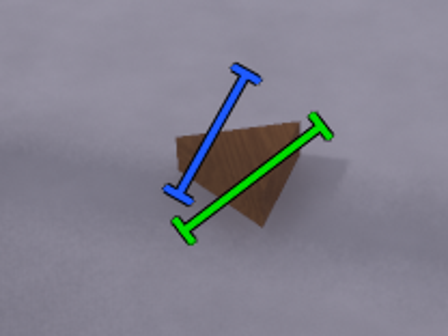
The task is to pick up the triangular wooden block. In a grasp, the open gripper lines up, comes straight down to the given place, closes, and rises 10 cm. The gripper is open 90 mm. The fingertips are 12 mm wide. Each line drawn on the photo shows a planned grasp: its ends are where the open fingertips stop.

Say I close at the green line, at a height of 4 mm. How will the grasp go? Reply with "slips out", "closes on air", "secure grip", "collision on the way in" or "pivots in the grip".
secure grip
